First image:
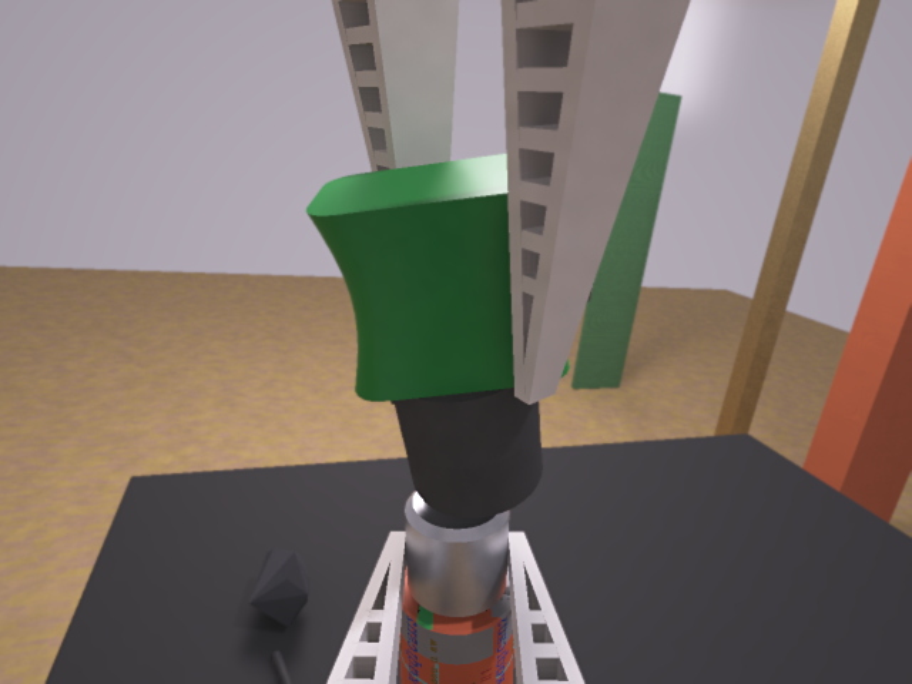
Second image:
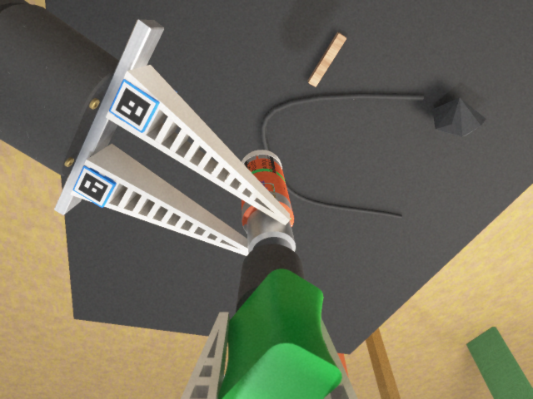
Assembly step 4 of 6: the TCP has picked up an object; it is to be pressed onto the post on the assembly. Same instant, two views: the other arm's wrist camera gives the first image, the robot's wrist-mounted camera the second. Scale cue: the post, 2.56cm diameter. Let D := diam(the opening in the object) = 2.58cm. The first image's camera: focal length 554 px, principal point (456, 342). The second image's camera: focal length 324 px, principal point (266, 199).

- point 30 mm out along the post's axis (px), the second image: (278, 298)
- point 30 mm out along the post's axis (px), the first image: (457, 387)

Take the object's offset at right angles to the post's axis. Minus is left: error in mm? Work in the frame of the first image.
5 mm
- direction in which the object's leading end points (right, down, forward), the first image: [0.13, 0.85, 0.51]
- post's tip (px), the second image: (272, 252)
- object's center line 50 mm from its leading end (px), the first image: (449, 281)
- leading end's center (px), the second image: (272, 270)
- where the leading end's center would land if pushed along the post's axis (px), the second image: (270, 259)
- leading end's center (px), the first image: (477, 467)

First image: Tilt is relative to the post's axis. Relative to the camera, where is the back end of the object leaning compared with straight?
Toward the camera

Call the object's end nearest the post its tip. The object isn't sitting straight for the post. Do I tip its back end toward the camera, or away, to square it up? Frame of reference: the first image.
Away
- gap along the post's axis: 8 mm
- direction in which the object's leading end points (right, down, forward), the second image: [0.01, -0.38, 0.92]

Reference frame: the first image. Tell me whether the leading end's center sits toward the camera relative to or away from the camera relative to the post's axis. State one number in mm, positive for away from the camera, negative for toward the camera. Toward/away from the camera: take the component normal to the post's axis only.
3

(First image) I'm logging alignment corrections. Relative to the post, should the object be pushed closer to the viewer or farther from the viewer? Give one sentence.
It should be pushed closer to the viewer.
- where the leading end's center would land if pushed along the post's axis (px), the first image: (476, 494)
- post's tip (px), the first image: (457, 500)
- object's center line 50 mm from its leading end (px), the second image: (273, 347)
